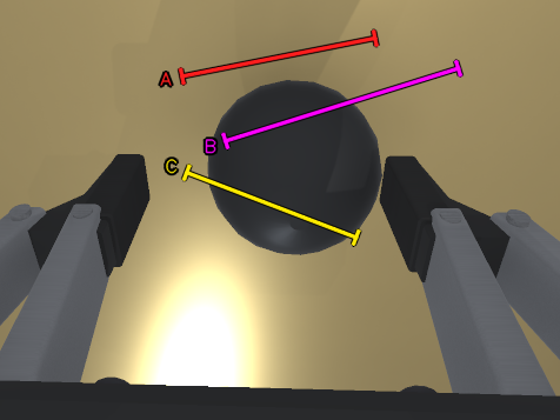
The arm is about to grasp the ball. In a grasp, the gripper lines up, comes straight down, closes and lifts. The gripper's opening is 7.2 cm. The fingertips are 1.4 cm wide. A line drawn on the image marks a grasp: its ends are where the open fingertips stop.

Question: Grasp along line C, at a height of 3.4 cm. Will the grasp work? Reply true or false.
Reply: true
